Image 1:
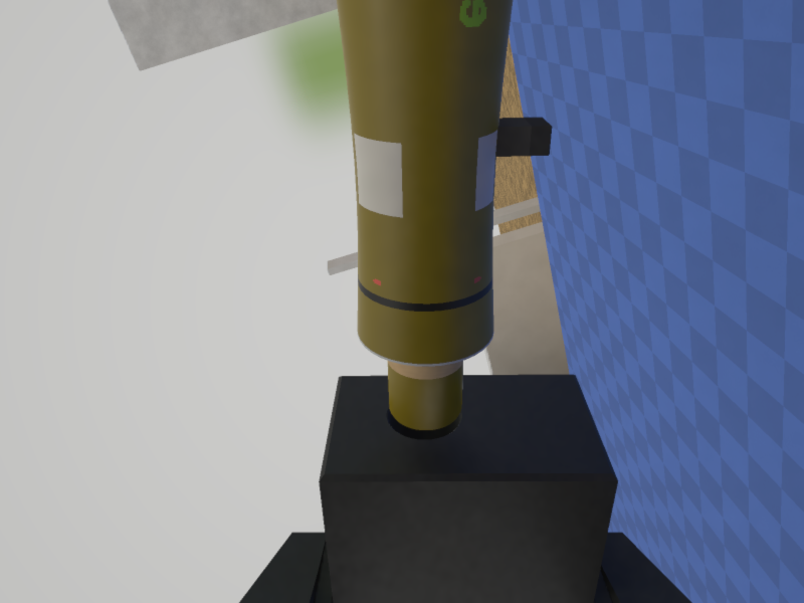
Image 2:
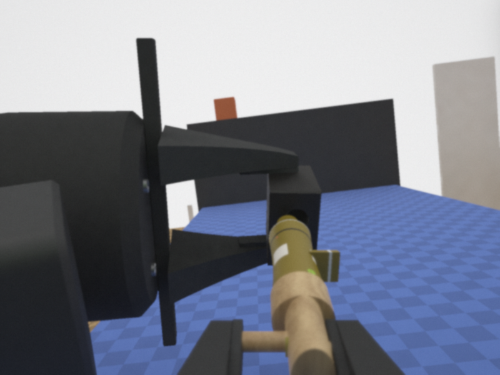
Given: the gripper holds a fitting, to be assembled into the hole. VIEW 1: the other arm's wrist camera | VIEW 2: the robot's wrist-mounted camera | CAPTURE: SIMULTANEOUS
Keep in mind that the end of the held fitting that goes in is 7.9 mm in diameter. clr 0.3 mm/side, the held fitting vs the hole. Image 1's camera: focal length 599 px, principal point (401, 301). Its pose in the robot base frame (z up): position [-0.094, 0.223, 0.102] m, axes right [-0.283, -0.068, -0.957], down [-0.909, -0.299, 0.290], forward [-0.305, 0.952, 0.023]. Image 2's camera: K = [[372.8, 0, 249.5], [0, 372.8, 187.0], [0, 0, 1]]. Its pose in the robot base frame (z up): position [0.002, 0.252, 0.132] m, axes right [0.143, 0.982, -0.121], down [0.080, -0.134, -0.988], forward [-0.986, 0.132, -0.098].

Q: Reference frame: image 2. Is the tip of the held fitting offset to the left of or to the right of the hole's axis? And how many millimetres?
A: 4 mm left
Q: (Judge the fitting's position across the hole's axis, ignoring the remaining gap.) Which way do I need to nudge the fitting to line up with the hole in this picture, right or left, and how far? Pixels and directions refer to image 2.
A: Right, 4 mm
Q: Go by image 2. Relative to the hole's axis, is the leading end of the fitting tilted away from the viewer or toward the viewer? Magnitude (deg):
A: 0°
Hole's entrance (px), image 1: (424, 414)
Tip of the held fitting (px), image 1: (425, 407)
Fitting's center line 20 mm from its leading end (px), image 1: (425, 236)
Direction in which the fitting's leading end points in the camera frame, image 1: [0.02, 0.88, 0.48]
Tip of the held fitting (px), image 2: (287, 224)
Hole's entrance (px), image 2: (296, 220)
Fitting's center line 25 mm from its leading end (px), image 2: (293, 262)
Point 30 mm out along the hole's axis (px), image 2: (306, 264)
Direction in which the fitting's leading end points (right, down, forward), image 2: [0.02, -0.34, 0.94]
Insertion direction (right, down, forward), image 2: [0.02, -0.34, 0.94]
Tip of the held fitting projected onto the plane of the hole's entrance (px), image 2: (286, 220)
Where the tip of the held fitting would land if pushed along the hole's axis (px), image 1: (425, 434)
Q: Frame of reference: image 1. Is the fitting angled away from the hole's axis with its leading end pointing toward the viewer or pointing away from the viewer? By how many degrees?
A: 0°
